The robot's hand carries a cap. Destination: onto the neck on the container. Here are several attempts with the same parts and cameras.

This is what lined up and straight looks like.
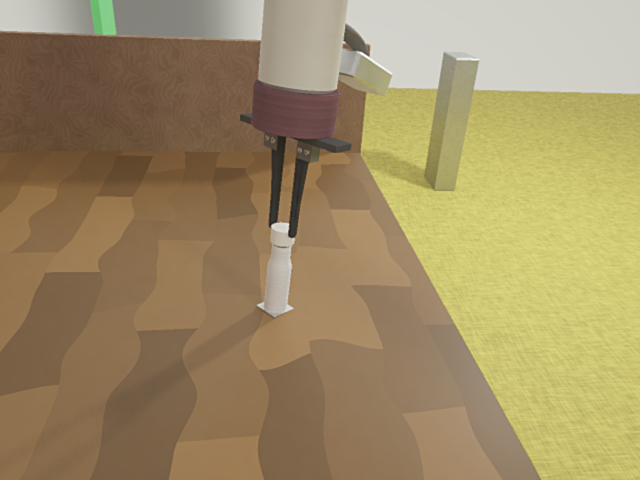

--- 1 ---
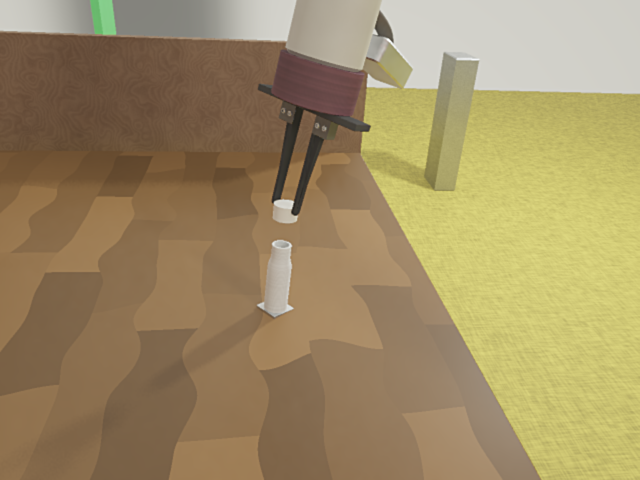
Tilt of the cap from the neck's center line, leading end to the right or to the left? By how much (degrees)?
0 deg

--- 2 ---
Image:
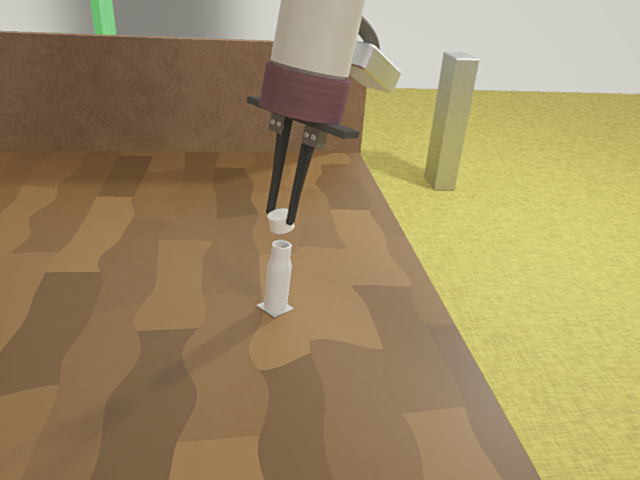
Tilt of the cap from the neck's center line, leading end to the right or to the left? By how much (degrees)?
Right, 14 deg

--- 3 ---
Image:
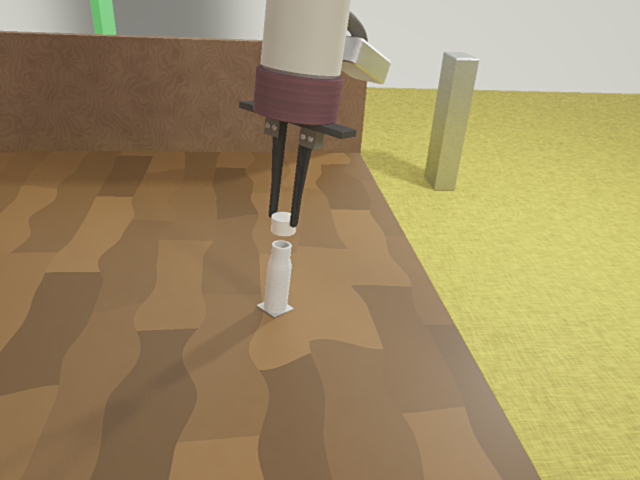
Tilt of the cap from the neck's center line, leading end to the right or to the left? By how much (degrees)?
Right, 2 deg

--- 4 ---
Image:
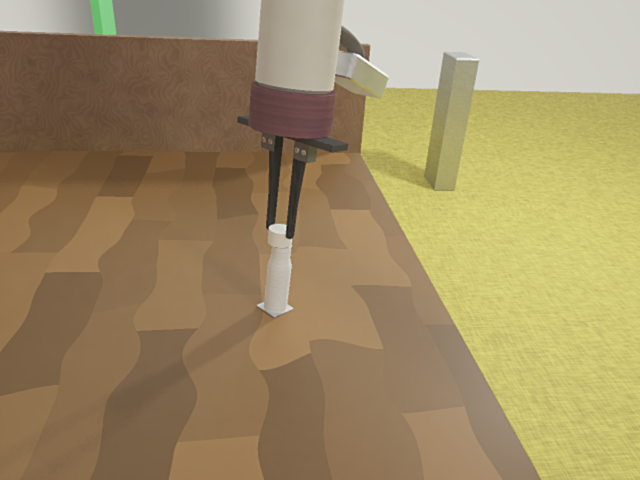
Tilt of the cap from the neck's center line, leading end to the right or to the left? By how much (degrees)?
0 deg

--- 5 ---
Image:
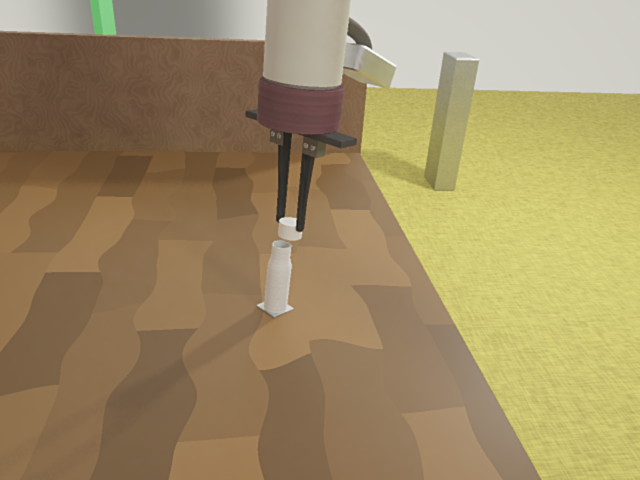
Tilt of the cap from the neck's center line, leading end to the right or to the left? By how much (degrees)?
Left, 1 deg

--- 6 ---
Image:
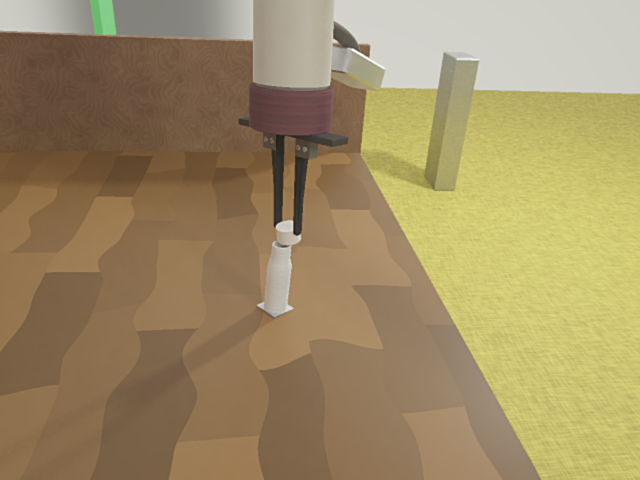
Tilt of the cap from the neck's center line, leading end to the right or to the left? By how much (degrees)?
Right, 10 deg
